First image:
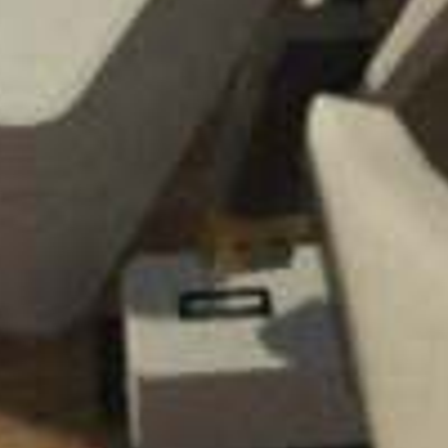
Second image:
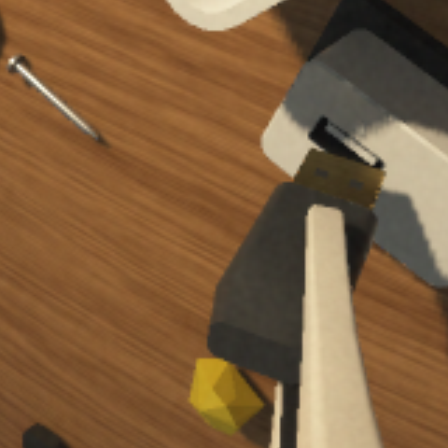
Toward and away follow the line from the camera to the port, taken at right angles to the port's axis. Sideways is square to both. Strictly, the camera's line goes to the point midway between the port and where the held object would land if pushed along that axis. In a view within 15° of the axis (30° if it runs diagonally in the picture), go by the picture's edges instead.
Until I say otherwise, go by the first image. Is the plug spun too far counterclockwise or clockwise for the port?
Counterclockwise

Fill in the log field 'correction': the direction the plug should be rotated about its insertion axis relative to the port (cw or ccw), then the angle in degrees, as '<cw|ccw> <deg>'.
cw 15

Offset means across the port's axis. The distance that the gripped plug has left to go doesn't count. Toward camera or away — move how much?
2 mm toward the camera.

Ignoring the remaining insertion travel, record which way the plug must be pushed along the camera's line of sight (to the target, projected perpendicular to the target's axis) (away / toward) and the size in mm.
Toward, 2 mm

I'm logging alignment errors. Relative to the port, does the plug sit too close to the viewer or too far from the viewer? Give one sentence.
It sits too far from the viewer.

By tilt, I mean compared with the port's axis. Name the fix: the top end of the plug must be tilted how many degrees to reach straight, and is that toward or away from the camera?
3 degrees toward the camera

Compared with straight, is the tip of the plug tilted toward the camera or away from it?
The tip is tilted 3° toward the camera.

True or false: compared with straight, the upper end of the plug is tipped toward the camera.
False

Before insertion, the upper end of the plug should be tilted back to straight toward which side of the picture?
Left

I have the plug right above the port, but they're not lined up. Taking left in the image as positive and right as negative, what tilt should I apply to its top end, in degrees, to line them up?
12°

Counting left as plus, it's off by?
-2 mm

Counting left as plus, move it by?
2 mm

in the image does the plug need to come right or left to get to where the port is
left
